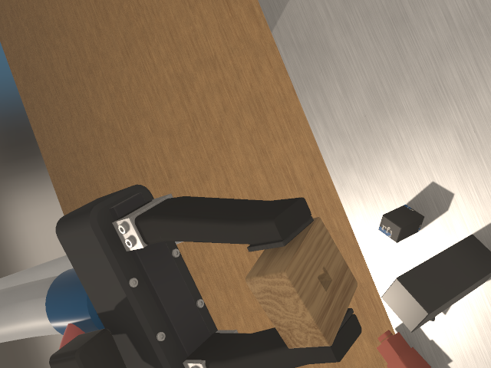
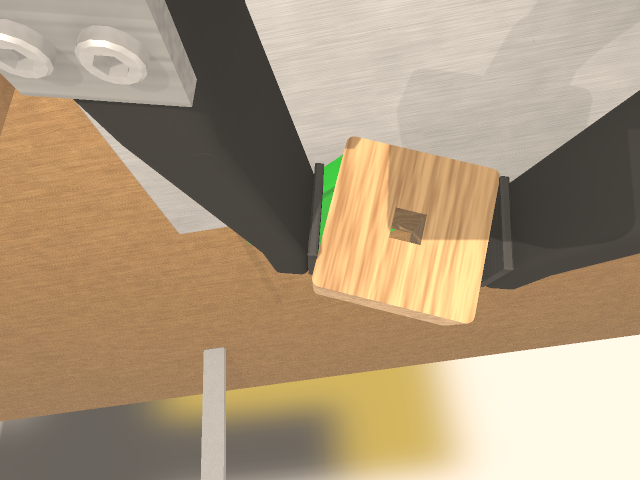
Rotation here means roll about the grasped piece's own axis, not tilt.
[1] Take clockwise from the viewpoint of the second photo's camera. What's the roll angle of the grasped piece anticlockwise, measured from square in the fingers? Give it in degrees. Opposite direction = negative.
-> -10
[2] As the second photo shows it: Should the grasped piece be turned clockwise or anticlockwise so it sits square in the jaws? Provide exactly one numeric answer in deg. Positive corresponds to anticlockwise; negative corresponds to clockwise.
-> 10
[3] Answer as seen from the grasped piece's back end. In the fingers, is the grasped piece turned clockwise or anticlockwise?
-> Clockwise
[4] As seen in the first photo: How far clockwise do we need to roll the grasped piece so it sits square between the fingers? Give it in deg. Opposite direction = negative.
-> 10
